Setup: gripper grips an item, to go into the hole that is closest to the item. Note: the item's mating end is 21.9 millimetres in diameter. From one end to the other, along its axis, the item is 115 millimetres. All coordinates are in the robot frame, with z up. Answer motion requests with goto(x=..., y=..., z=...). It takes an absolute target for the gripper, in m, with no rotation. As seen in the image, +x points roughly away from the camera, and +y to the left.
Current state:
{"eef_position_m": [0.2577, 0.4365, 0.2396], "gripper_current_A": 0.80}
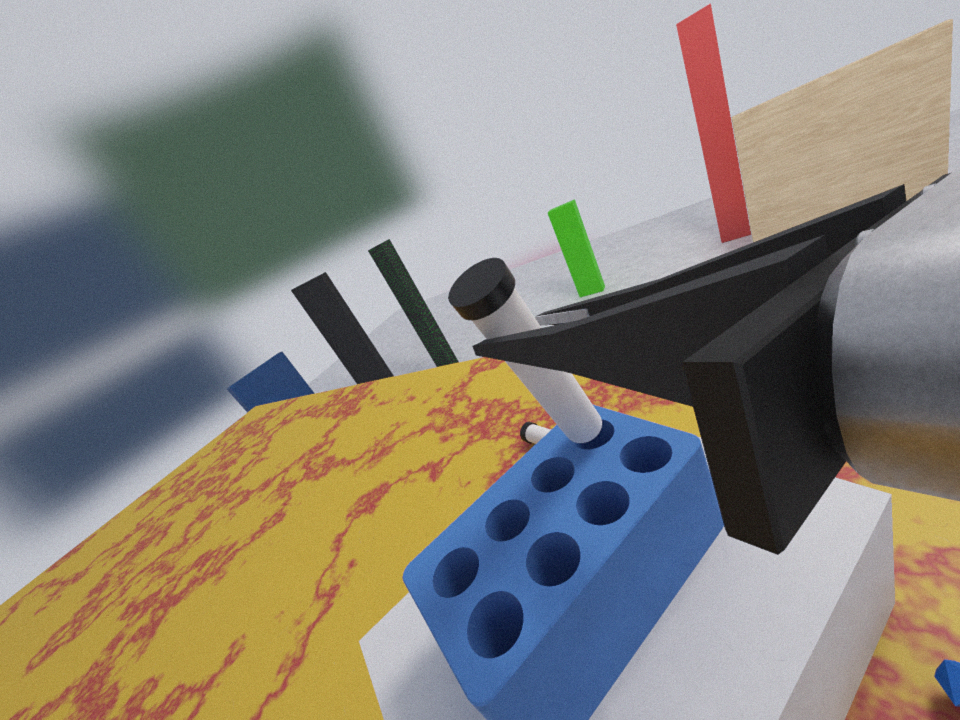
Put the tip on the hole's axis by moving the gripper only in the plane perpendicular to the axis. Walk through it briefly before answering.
Now at [0.2577, 0.4365, 0.2396]
Move by [0.0025, -0.0029, 0.0000]
x: 0.2577 + 0.0025 = 0.2602
y: 0.4365 - 0.0029 = 0.4336
z: 0.2396 + 0.0000 = 0.2396
Answer: goto(x=0.2602, y=0.4336, z=0.2396)
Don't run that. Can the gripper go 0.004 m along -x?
goto(x=0.2537, y=0.4365, z=0.2396)
